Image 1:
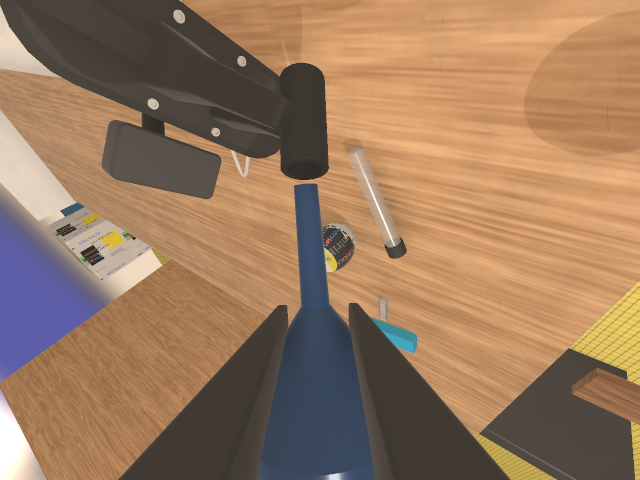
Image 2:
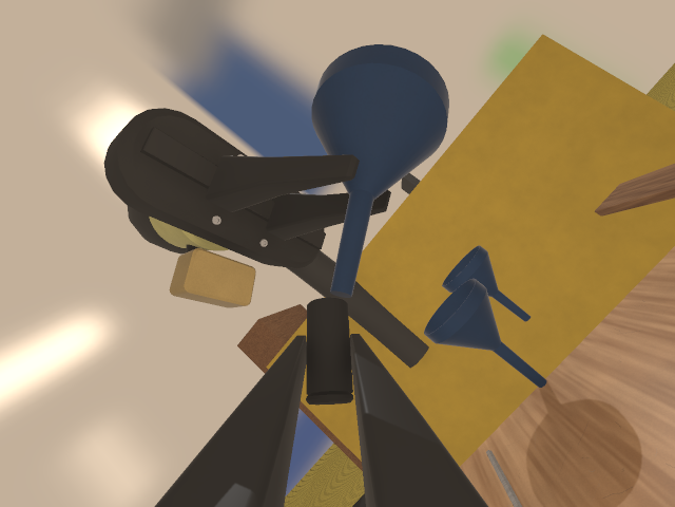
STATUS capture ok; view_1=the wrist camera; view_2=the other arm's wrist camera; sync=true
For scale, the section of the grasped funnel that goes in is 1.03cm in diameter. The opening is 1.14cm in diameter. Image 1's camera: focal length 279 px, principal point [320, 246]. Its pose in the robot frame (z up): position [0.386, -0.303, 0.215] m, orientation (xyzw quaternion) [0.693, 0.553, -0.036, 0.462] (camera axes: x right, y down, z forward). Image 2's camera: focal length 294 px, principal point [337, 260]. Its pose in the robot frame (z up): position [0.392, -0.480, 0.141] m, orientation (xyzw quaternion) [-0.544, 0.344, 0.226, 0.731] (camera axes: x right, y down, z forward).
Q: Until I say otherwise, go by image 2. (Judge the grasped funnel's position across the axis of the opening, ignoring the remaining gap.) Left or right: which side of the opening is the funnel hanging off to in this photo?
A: right
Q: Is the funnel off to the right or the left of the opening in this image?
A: The right
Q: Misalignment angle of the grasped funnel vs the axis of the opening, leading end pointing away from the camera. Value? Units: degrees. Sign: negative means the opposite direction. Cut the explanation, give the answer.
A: 9
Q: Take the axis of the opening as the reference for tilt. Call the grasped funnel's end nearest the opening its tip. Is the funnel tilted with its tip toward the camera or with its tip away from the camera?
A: It's tilted 9° with its tip away from the camera.
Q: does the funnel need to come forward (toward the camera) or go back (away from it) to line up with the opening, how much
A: back, 4 mm
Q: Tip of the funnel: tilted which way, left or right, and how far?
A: 14° to the left
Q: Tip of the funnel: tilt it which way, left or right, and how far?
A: 14° to the right
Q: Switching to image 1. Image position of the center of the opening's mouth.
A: [304, 170]
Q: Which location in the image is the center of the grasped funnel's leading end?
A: [305, 185]
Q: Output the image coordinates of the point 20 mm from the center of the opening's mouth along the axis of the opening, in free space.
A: [306, 230]
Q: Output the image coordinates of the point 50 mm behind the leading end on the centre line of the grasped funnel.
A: [317, 325]
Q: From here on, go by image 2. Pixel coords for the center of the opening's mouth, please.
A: [327, 304]
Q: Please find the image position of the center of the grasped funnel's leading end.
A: [340, 294]
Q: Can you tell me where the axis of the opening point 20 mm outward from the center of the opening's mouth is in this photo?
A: [326, 258]
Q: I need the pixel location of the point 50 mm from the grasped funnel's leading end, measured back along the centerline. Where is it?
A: [365, 181]
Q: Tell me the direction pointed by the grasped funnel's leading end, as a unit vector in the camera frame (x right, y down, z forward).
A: [-0.21, 0.92, -0.33]
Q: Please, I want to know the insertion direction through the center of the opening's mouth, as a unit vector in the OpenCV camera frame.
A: [0.04, 0.88, -0.48]
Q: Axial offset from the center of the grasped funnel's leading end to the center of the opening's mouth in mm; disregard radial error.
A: 2 mm
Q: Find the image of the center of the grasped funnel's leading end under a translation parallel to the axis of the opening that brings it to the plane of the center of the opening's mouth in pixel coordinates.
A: [341, 299]
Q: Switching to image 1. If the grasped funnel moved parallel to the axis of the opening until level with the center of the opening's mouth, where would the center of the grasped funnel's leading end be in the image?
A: [305, 179]
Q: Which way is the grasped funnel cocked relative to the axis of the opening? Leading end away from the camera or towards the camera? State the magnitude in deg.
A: towards, 17°
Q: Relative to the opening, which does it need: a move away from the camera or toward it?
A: toward
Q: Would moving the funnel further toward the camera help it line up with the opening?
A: Yes
